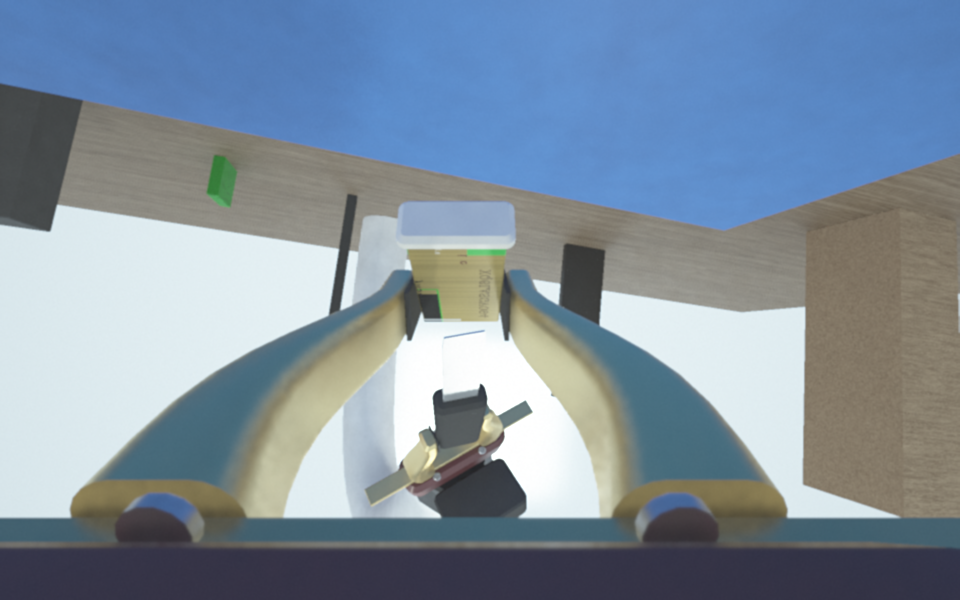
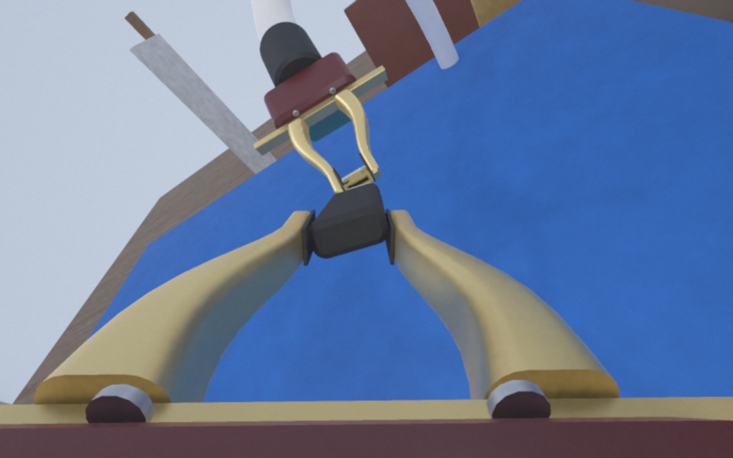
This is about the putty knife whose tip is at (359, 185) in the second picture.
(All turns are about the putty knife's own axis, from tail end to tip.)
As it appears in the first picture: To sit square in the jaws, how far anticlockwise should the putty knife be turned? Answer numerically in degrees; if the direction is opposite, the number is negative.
17
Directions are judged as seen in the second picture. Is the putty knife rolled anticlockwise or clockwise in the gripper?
anticlockwise
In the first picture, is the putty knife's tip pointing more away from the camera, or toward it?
toward
